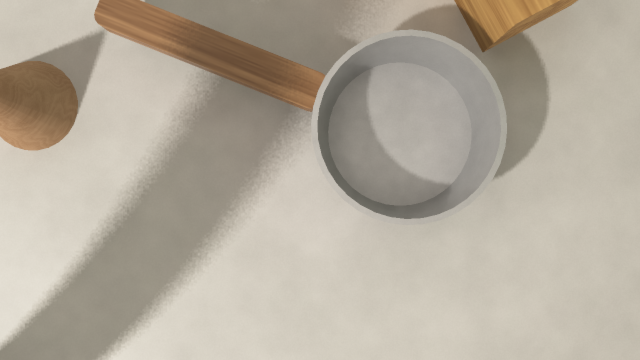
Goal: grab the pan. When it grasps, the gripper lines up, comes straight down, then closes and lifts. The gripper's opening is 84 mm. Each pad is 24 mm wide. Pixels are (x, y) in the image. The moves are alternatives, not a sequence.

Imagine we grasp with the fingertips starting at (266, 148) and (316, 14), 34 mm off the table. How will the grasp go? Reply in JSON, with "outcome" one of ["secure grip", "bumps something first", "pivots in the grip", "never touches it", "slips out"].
{"outcome": "secure grip"}

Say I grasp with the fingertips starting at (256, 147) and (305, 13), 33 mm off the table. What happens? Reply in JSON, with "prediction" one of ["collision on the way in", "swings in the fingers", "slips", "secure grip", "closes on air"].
{"prediction": "secure grip"}

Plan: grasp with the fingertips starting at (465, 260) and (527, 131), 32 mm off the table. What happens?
A finger catches its edge, and pushes it aside.
